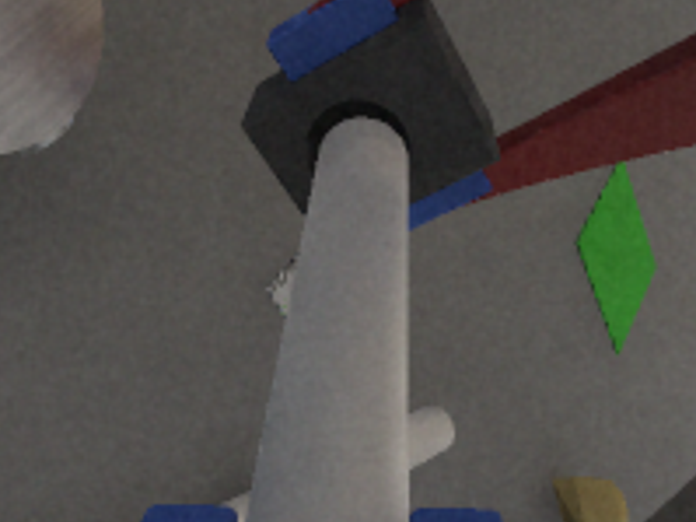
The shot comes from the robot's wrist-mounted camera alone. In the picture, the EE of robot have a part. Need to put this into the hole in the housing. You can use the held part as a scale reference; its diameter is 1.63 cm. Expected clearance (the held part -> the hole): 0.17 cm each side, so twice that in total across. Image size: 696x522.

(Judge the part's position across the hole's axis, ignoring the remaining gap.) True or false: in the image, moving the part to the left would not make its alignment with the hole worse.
True
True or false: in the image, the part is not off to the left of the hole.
True
